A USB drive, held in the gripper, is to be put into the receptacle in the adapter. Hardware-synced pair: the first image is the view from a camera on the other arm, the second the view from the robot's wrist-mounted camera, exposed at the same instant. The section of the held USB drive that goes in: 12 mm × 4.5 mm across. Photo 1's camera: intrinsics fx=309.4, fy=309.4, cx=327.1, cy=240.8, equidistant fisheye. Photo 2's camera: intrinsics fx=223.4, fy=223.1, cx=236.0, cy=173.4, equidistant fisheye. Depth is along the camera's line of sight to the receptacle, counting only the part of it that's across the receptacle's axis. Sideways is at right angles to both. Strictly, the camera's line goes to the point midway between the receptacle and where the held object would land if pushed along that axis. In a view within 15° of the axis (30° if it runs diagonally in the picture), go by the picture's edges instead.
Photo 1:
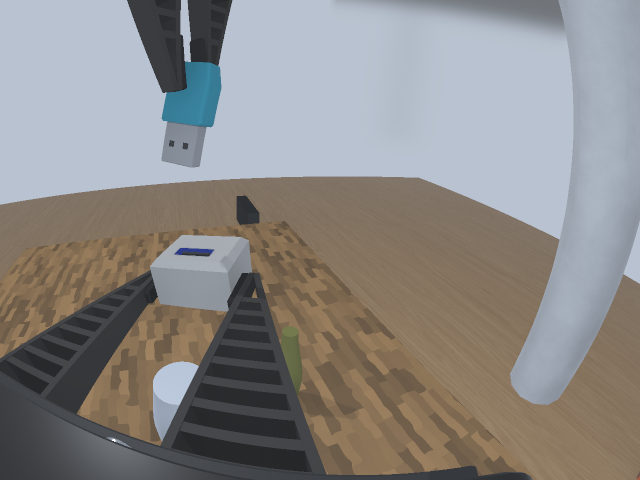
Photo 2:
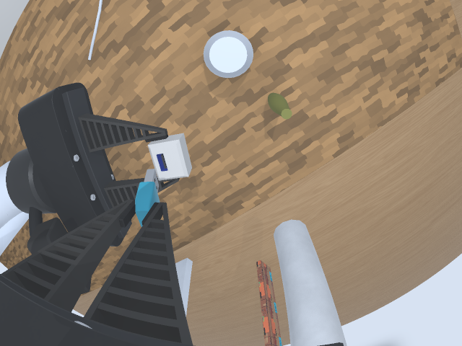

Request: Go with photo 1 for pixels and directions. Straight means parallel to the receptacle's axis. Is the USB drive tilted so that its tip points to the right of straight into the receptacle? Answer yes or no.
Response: no

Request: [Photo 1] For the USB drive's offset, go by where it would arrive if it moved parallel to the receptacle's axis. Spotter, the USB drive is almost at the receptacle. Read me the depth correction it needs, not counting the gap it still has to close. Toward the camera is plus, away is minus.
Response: +5 mm

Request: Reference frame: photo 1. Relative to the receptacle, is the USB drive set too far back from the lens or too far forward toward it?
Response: Too far back from the lens, 5 mm.
